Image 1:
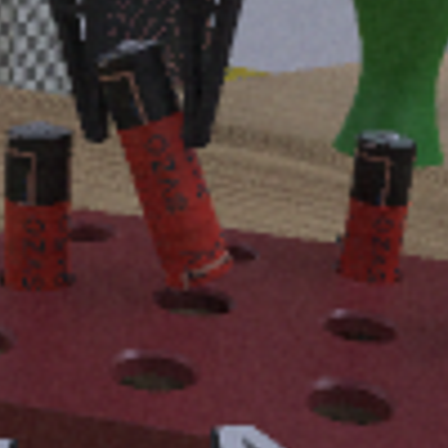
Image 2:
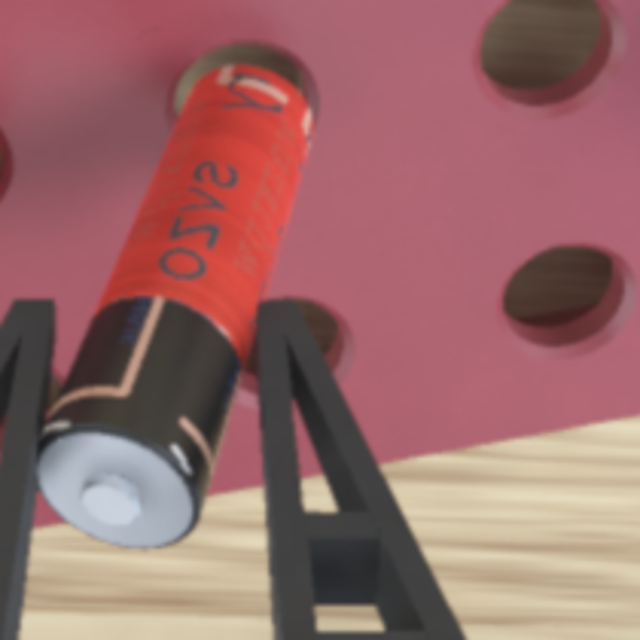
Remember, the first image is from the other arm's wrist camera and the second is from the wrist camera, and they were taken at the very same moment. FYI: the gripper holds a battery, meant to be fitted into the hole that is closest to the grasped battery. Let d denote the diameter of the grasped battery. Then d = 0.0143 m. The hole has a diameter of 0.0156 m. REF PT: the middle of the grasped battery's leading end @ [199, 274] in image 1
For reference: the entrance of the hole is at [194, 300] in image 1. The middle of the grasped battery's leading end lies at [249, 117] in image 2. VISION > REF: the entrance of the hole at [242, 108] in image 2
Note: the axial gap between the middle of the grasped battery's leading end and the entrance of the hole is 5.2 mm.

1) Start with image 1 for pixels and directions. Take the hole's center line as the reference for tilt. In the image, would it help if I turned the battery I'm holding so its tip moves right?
No
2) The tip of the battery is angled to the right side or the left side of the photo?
It is angled to the right side.
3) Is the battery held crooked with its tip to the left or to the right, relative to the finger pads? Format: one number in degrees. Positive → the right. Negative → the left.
15
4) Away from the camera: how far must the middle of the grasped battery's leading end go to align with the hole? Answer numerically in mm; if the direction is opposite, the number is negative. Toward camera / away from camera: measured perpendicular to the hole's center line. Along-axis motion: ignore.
-2
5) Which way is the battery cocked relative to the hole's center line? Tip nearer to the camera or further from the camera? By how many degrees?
0 degrees
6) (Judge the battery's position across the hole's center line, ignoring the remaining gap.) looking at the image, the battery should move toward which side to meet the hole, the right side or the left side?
the left side
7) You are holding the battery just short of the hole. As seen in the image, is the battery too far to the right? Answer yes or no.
Yes
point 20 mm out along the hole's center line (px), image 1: [201, 210]
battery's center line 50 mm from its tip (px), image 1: [127, 49]
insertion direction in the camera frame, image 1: [-0.09, 0.90, 0.42]
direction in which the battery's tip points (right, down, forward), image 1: [0.28, 0.87, 0.41]
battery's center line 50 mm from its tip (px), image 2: [114, 492]
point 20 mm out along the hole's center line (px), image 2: [268, 208]
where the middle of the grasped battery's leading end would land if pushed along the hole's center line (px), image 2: [243, 93]
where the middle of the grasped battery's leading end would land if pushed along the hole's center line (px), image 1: [197, 297]
